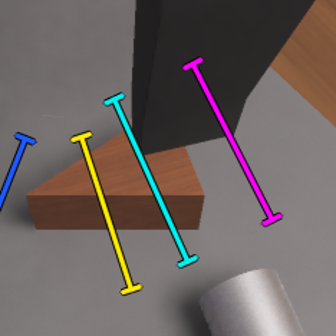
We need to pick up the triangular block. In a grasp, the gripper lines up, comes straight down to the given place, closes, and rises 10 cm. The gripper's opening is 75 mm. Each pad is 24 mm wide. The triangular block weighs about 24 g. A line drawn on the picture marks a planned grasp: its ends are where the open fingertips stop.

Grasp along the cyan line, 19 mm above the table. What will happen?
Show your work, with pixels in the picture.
Open fingertips: (114, 99) and (187, 261)
Way in: clear.
The fingers overlap it by 13 mm from their tips.
Width at the pads: 39 mm
Once gripped, the pads press on it about 20° from head-on.
Weight: about 24 g
Center of mass: (133, 182), 6 mm horizontally from the middle of where it's gripped
The pads can hold that.
Answer: It's held firmly, and lifts cleanly.
